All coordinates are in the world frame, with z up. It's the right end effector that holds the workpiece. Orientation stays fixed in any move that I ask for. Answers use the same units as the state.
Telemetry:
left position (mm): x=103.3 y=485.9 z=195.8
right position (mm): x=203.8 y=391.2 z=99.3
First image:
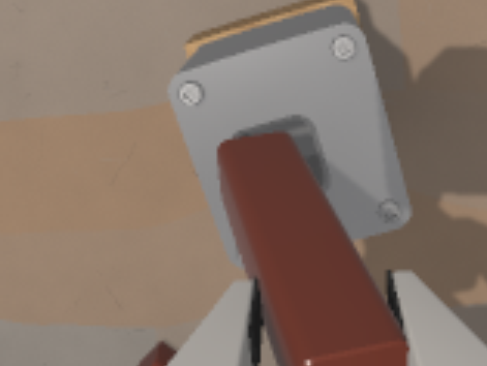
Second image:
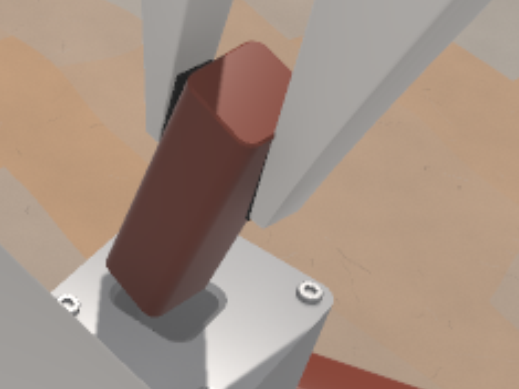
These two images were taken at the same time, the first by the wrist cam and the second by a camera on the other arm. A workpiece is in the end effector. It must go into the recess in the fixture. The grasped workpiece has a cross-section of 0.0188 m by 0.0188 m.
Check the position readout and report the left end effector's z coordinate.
195.8
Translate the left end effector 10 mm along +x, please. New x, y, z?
x=113.3 y=485.9 z=195.8
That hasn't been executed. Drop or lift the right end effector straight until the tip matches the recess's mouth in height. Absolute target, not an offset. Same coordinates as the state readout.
x=203.8 y=391.2 z=95.9
